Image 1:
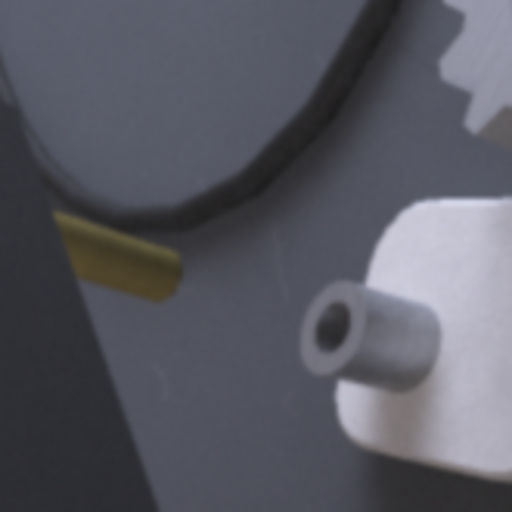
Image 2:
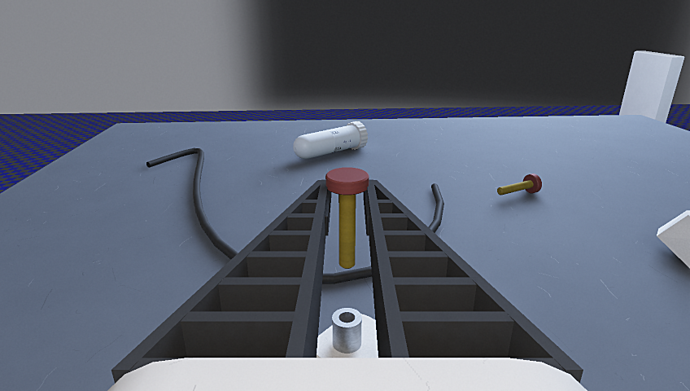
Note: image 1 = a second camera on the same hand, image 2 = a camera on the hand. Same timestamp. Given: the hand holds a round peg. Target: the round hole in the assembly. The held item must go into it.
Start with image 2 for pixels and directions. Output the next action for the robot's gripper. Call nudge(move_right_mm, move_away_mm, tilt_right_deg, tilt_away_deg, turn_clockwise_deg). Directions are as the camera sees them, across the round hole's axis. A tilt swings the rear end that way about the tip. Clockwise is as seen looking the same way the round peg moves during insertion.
nudge(0.0, 0.0, 0, 0, 0)
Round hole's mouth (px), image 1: [332, 327]
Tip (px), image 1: [172, 279]
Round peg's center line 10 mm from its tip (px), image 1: [102, 257]
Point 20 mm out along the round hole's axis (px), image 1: [210, 291]
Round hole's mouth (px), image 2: [347, 317]
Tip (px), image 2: [347, 265]
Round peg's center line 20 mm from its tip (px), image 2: [347, 222]
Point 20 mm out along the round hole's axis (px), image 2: [347, 278]
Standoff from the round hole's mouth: 25.8 mm
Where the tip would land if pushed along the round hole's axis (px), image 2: [347, 317]
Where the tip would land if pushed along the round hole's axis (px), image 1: [332, 327]
